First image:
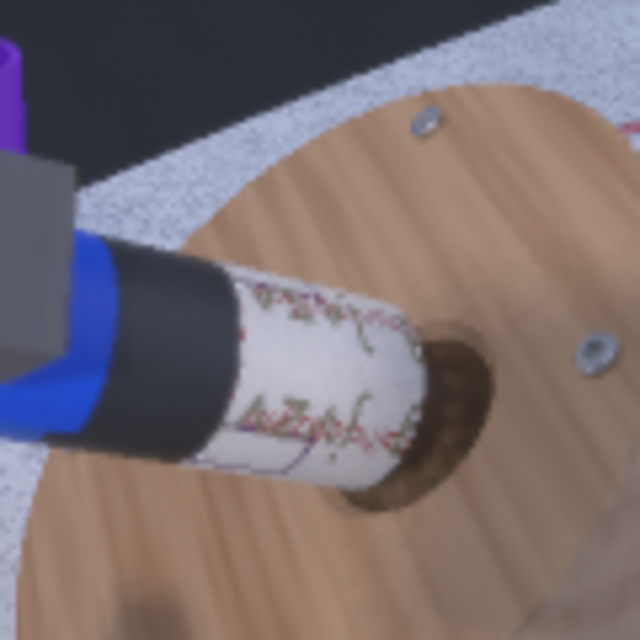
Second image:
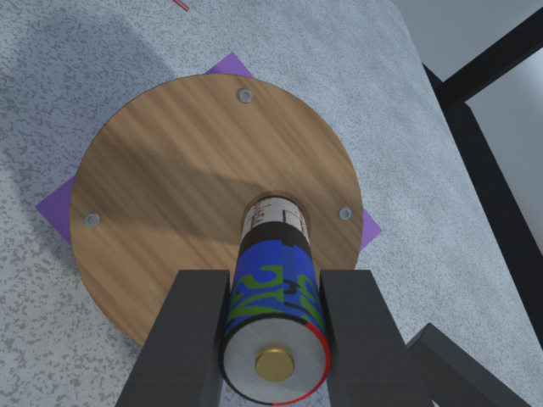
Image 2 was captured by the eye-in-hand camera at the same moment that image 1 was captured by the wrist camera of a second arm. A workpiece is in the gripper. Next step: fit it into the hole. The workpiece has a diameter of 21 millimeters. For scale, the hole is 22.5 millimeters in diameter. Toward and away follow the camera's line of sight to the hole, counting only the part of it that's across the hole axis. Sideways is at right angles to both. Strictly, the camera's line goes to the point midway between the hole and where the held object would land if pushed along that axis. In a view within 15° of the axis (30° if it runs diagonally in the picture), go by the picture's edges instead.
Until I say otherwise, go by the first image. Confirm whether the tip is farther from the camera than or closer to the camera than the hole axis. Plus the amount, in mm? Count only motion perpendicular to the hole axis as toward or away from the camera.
1 mm farther
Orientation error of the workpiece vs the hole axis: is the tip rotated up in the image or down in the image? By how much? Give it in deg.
23° up
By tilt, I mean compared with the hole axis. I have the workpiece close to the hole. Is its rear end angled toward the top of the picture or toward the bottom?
Bottom
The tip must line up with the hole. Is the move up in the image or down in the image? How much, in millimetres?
1 mm up
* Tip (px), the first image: (363, 395)
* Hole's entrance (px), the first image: (400, 416)
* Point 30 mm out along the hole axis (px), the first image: (220, 262)
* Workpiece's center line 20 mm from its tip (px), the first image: (210, 365)
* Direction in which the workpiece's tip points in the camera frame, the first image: [0.82, 0.12, 0.56]
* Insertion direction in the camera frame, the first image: [0.65, 0.48, 0.59]
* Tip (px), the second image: (274, 226)
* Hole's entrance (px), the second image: (276, 226)
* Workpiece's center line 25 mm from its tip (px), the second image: (274, 257)
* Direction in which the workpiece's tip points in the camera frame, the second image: [0.00, -0.32, 0.95]
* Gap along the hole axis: 5 mm
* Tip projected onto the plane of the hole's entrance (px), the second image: (272, 226)
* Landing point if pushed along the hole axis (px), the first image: (390, 418)
